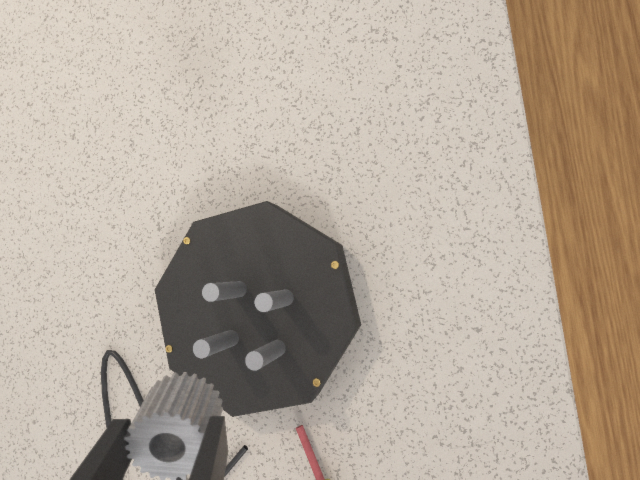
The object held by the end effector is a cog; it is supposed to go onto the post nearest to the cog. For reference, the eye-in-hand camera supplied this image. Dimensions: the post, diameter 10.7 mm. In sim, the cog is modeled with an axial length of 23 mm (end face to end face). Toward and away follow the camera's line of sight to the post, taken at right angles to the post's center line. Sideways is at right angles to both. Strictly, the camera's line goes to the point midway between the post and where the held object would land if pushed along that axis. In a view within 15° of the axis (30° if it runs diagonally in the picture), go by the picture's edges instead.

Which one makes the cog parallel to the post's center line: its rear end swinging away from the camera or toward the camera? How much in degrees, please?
away, 1°

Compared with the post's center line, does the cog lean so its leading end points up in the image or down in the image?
up

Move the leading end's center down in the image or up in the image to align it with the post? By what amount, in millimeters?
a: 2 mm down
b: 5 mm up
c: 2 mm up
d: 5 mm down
c

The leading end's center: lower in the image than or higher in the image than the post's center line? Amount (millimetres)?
lower, 2 mm

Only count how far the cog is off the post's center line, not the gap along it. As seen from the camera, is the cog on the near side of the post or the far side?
far

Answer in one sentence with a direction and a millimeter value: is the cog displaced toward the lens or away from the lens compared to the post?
It is displaced 1 mm away from the lens.

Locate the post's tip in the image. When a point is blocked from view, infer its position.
(254, 360)

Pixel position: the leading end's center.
(185, 404)

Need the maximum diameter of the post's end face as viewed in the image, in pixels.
19 px

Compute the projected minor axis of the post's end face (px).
18 px

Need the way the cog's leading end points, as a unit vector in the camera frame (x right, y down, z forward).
[-0.01, -0.31, 0.95]

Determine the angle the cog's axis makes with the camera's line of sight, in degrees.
40°

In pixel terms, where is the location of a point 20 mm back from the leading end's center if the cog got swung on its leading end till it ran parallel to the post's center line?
(155, 421)

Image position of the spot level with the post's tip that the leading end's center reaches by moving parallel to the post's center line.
(254, 365)

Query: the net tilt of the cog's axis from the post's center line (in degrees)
25°
